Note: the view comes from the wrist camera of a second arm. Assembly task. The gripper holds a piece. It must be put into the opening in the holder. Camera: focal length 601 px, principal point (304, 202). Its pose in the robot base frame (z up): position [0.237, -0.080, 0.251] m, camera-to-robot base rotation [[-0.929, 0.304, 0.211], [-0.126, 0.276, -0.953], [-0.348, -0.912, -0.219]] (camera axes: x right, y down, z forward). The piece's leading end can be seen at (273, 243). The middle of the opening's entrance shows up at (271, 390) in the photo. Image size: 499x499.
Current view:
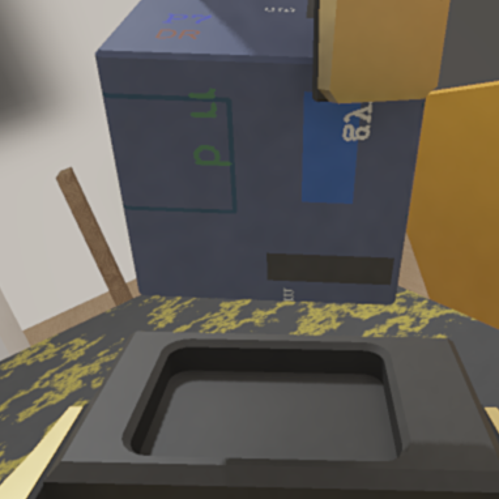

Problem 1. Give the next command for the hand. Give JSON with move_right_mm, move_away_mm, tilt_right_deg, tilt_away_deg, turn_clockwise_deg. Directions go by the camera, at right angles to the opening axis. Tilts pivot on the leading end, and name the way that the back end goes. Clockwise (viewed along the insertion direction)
{"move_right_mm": -0.3, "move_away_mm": 1.4, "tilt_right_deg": 1, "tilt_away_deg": 19, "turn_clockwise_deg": -1}
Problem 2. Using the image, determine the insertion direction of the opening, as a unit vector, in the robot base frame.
[0.37, 0.00, -0.93]
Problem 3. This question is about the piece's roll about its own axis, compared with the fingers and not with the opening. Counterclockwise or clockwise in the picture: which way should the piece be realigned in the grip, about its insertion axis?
counterclockwise
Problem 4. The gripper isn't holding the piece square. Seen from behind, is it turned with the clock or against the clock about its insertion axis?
It's turned with the clock.
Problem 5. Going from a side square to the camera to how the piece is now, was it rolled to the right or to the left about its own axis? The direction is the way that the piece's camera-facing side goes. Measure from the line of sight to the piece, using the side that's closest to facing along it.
left
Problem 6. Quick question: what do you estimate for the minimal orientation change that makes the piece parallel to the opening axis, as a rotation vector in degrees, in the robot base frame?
[17, 3, 7]
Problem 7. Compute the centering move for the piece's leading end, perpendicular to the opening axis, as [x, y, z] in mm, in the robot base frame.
[0.5, -1.3, 0.2]
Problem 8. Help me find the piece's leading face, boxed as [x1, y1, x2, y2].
[141, 194, 392, 305]
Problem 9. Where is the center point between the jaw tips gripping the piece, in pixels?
(282, 82)
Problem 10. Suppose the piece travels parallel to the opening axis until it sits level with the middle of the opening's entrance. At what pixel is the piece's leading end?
(273, 394)
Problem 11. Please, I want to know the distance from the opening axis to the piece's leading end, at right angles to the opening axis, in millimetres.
1 mm
